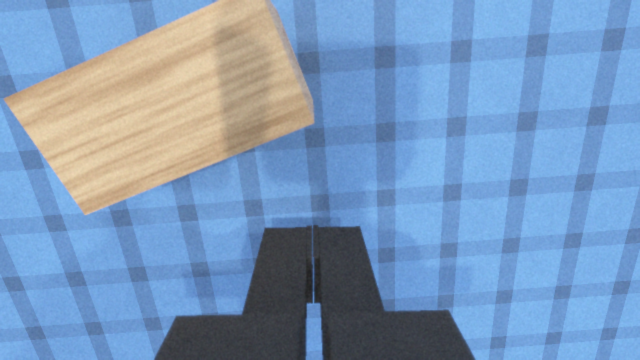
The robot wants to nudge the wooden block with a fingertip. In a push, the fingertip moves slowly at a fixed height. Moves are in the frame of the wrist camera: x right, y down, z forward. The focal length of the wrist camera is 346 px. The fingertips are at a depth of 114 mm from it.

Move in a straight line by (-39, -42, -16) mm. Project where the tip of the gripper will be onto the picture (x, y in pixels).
(172, 107)

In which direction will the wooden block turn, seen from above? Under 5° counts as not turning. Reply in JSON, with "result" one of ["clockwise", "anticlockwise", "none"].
{"result": "clockwise"}
